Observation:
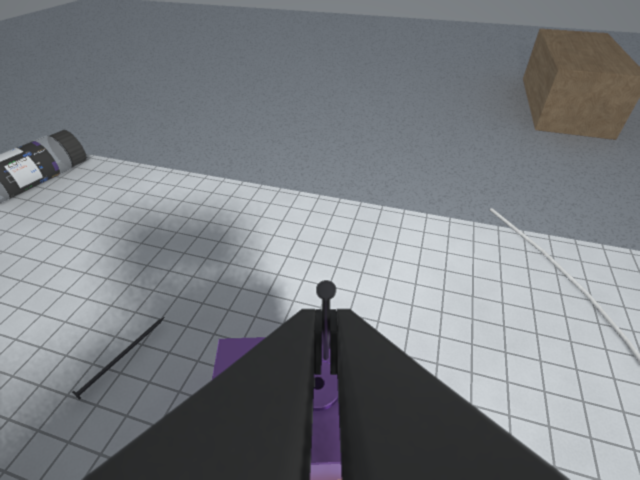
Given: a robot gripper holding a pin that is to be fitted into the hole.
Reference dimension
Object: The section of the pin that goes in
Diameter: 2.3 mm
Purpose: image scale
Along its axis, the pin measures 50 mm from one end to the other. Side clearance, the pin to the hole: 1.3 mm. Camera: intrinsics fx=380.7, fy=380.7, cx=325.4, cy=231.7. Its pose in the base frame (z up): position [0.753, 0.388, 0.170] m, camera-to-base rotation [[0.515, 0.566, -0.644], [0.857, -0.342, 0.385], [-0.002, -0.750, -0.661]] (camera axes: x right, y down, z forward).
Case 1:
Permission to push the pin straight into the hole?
No. Tilt the pin's rear end 6.5 degrees away from the camera, pivoting on its leading end. Shift the pin 3 mm left. Then push it straight in.
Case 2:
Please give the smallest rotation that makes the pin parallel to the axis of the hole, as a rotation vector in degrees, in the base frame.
[-3, -6, 0]
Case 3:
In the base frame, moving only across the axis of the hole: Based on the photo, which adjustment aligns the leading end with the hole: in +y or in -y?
-y
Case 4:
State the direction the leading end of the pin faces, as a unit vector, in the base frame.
[-0.17, 0.10, -0.98]
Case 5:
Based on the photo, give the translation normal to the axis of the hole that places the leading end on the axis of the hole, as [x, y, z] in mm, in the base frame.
[-1.8, -2.5, 0.0]
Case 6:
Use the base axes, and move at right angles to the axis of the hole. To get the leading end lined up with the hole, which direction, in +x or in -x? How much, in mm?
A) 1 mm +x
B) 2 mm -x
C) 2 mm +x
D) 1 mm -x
B
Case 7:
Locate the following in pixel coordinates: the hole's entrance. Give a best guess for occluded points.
[317, 382]
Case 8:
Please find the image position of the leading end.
[325, 359]
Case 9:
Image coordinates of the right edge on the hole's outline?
[324, 382]
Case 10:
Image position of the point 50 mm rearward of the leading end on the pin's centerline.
[326, 289]
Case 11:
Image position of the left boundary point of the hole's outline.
[311, 382]
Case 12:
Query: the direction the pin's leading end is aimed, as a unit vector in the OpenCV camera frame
[0.00, 0.61, 0.79]
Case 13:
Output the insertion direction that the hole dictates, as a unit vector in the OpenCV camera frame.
[0.00, 0.69, 0.72]
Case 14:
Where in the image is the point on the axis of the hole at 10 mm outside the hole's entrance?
[317, 371]
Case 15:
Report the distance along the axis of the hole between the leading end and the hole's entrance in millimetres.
20 mm
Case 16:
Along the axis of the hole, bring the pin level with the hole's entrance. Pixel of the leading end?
[325, 383]
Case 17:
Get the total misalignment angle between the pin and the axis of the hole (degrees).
6.5 degrees
